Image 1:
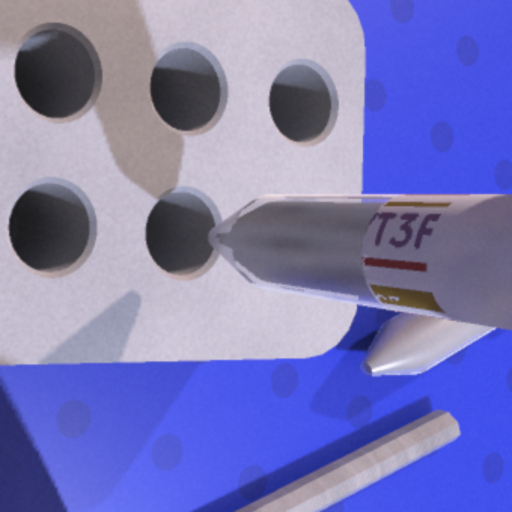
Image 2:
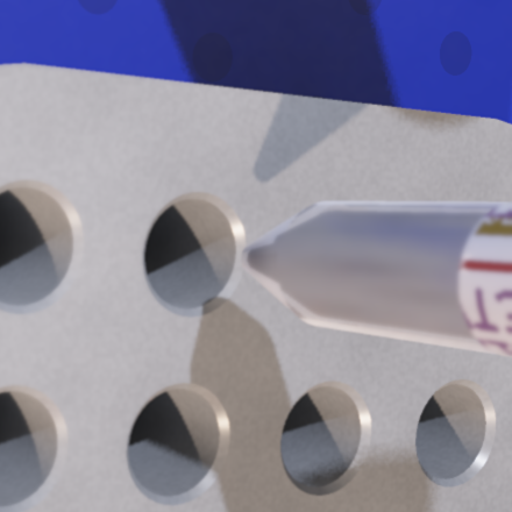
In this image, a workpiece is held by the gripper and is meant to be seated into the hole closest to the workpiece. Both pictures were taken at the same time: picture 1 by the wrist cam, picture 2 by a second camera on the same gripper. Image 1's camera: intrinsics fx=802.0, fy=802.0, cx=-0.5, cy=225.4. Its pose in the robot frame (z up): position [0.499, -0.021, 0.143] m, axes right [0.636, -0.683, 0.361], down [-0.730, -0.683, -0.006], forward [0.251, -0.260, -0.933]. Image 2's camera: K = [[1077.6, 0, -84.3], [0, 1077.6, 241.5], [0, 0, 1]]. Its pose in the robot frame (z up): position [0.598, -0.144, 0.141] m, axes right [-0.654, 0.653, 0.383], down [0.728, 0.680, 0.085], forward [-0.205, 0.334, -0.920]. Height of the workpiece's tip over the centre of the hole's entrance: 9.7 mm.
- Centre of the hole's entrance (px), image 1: (184, 233)
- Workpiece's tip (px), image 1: (217, 237)
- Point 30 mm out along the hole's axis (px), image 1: (318, 234)
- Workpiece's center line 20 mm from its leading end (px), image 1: (314, 245)
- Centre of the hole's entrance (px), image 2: (195, 254)
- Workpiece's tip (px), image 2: (252, 258)
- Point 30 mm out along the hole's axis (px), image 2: (386, 284)
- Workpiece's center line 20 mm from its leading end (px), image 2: (388, 268)
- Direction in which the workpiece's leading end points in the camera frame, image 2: [-0.37, -0.04, 0.93]
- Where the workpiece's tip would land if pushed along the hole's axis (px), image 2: (200, 250)
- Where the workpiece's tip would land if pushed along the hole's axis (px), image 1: (180, 236)

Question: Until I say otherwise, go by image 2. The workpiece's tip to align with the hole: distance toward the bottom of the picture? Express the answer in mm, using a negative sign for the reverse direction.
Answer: 0.6

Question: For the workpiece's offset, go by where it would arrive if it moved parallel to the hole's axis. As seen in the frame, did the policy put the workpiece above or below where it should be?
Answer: Above

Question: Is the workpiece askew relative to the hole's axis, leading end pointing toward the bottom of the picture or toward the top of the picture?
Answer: Down

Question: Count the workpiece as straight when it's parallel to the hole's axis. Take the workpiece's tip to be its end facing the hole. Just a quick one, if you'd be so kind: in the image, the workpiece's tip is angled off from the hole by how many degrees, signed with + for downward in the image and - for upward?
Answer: +2°

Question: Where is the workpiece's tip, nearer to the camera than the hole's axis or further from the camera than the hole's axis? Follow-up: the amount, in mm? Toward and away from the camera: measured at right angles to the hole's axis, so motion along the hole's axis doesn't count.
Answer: 0.6 mm further
